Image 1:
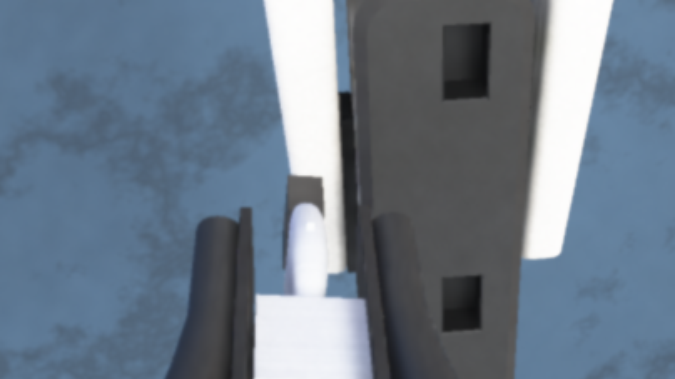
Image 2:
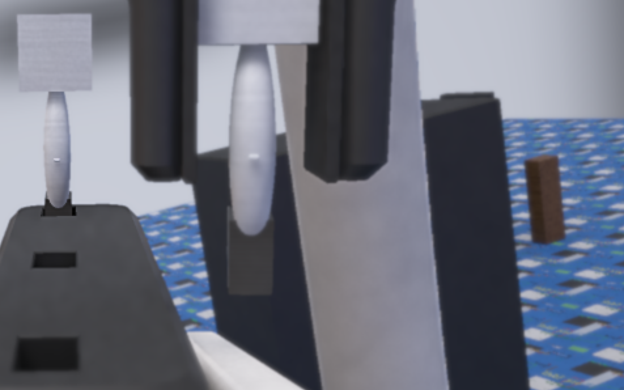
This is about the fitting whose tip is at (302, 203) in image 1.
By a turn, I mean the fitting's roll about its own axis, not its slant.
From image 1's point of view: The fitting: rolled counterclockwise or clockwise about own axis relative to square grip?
Clockwise
